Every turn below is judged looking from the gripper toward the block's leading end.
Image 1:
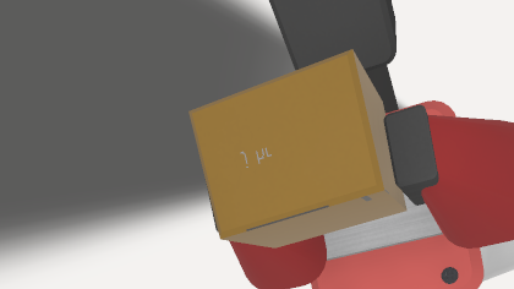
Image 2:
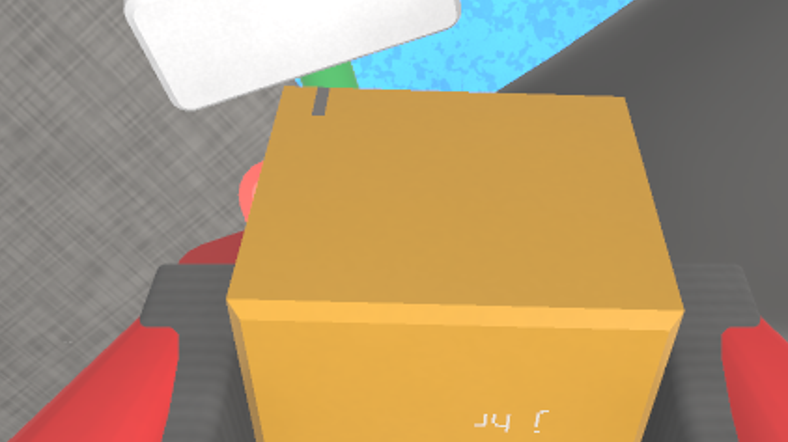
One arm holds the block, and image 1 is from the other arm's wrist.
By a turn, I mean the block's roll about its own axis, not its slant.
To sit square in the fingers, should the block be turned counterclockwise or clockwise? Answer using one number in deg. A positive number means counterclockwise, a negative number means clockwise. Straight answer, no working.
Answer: 2.1
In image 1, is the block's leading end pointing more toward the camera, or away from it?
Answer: Toward
